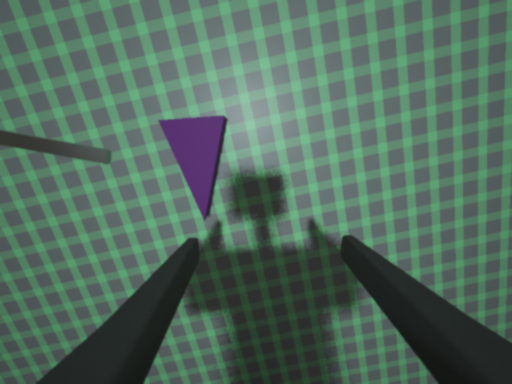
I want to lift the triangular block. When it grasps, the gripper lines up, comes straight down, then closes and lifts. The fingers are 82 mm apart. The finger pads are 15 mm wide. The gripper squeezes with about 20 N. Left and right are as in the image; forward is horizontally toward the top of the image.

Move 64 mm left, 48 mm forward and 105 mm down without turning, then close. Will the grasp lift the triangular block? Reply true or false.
true
